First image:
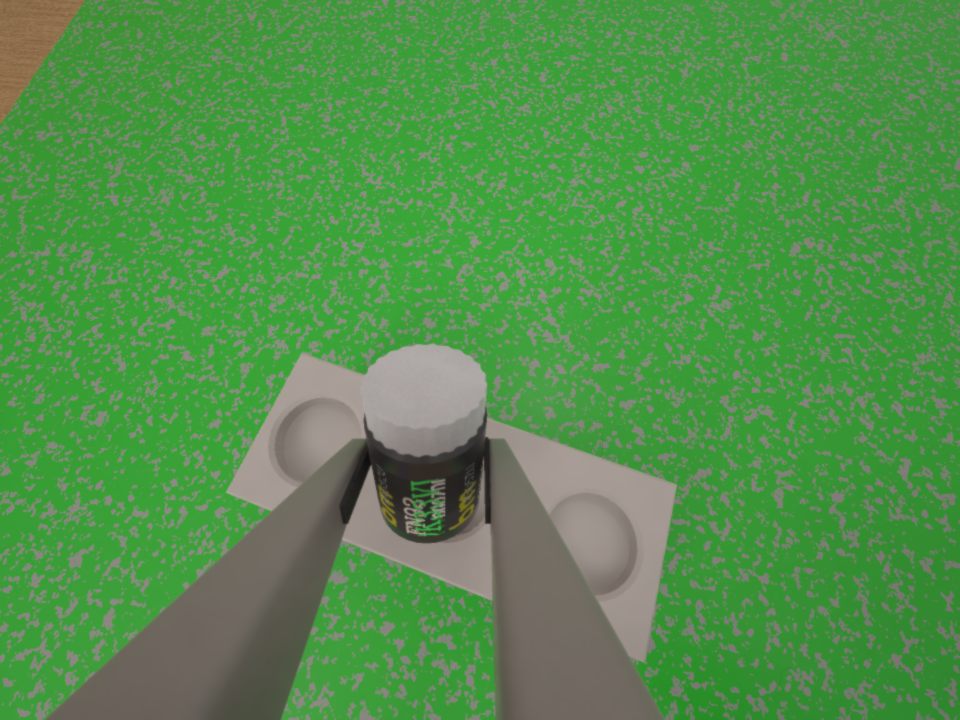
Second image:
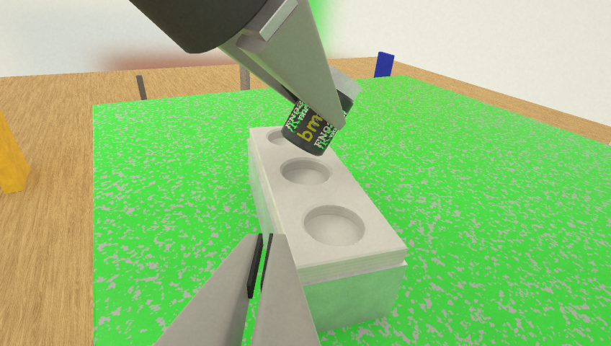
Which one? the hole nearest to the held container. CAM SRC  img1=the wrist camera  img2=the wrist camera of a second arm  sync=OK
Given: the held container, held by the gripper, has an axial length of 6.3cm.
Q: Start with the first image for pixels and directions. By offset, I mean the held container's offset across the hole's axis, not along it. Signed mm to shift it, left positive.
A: -5 mm
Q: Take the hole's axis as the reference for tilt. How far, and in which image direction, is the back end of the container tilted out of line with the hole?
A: 3.0° to the right
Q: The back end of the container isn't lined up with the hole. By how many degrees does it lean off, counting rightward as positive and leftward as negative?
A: +3.0°
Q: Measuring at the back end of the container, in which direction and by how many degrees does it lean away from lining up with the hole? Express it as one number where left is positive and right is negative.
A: -3.0°
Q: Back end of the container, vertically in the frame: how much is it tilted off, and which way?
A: 31.2°, up
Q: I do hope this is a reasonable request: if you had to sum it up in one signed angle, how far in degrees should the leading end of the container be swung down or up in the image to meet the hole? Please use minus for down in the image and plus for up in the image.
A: +31.2°
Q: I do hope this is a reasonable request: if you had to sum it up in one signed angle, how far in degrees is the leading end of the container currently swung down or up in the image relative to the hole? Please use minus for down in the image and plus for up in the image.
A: -31.2°
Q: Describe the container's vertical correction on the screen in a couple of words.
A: Move it up
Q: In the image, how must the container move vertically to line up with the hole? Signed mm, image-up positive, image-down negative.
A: +4 mm
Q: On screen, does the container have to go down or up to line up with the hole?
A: Up
